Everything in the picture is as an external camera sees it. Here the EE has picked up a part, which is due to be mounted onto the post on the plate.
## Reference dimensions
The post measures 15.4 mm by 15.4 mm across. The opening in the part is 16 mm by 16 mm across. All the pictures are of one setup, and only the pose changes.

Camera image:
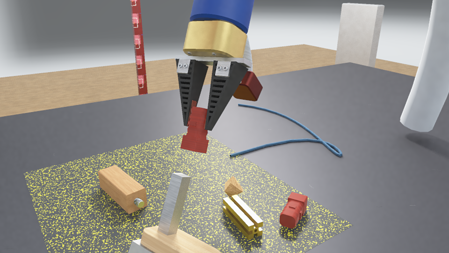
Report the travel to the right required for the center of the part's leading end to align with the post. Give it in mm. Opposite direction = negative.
-5.9
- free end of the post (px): (181, 174)
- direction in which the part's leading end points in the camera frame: [-0.20, 0.98, -0.05]

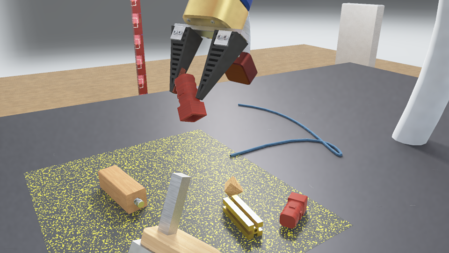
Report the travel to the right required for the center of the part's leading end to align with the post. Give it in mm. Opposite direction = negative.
2.9
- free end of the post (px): (181, 174)
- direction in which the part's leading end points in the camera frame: [0.24, 0.93, -0.28]

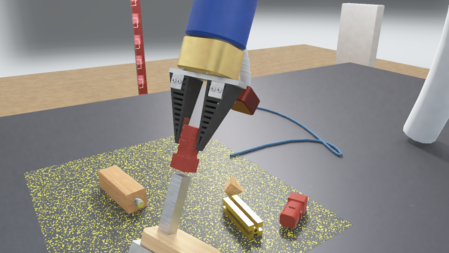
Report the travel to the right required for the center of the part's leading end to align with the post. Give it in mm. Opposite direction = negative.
0.0
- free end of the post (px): (181, 174)
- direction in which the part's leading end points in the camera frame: [-0.25, 0.97, 0.03]

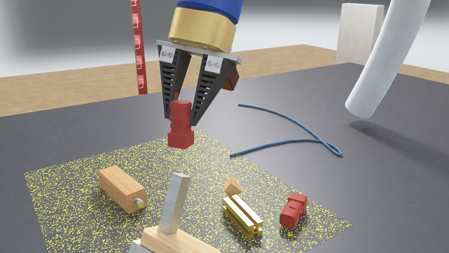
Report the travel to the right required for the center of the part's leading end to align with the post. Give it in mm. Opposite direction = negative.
8.9
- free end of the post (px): (181, 174)
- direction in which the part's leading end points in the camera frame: [-0.03, 0.96, 0.28]

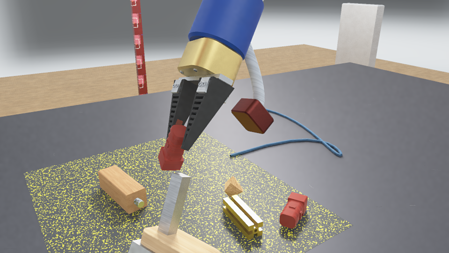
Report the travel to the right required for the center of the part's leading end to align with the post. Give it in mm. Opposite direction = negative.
17.2
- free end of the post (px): (181, 174)
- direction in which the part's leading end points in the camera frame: [-0.35, 0.75, 0.56]

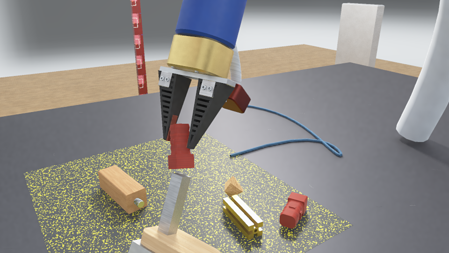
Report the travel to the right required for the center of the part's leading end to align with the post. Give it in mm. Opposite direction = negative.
2.1
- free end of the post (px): (181, 174)
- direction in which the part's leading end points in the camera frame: [0.05, 0.99, -0.10]

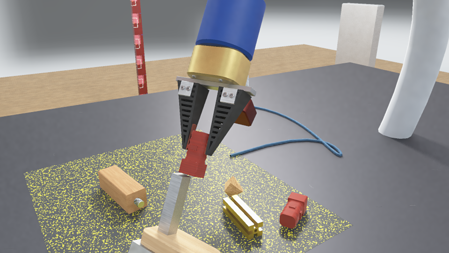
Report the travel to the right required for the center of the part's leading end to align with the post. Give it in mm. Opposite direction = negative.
-10.3
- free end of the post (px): (181, 174)
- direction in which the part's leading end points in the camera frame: [-0.25, 0.96, -0.11]

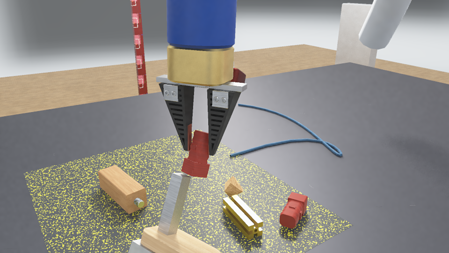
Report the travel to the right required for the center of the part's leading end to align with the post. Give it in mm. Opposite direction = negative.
-13.0
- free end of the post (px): (181, 174)
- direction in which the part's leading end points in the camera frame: [-0.25, 0.97, 0.01]
